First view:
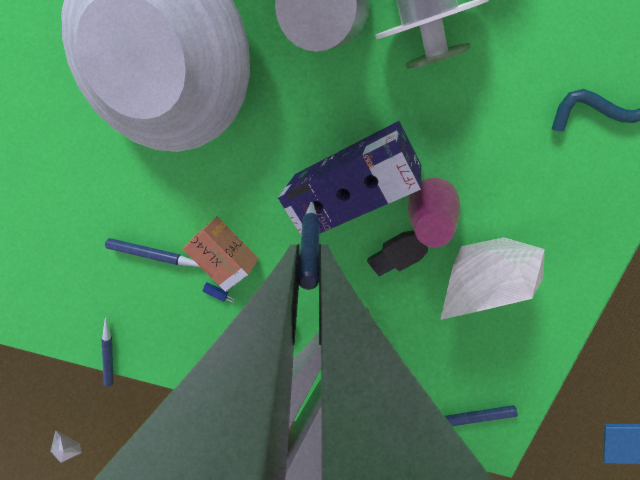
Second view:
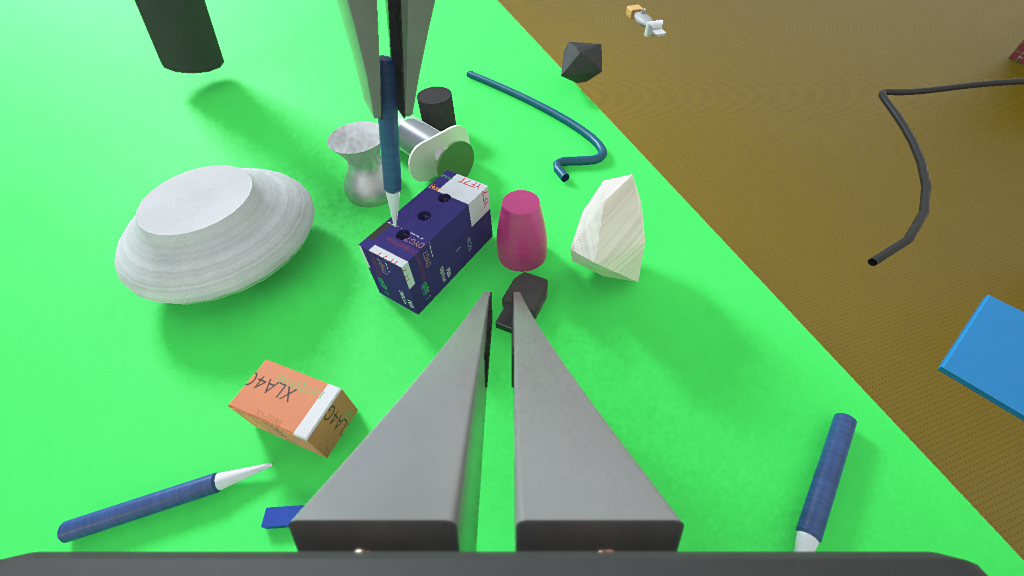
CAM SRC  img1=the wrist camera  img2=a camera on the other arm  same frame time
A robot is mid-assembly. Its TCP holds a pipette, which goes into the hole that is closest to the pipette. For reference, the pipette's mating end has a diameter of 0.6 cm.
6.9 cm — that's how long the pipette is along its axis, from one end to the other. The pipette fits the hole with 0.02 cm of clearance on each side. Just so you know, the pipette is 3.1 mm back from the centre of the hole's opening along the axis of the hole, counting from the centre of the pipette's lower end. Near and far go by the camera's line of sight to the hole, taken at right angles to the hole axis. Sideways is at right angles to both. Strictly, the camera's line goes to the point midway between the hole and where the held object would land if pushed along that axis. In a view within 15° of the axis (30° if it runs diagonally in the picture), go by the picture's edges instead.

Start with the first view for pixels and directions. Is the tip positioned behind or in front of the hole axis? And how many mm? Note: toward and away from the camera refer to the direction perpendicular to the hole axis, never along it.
in front, 2.3 mm
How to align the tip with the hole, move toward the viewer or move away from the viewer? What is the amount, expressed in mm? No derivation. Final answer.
away, 2.3 mm
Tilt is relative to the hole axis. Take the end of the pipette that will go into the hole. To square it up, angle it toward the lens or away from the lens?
Toward the lens
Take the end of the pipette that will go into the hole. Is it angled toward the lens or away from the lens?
Away from the lens
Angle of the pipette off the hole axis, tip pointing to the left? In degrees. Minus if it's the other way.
10
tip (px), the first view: (311, 203)
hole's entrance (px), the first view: (316, 207)
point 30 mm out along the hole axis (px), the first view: (301, 236)
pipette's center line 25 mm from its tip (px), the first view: (310, 225)
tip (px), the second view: (395, 225)
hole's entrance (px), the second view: (402, 234)
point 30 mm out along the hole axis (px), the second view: (384, 178)
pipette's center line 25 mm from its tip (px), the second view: (391, 175)
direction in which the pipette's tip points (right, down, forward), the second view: [-0.14, 0.70, 0.70]
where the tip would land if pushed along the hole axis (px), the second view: (396, 231)
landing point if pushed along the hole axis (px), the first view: (313, 200)
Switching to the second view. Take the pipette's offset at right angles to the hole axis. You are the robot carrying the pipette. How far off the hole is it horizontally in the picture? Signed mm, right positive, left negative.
-2.0 mm
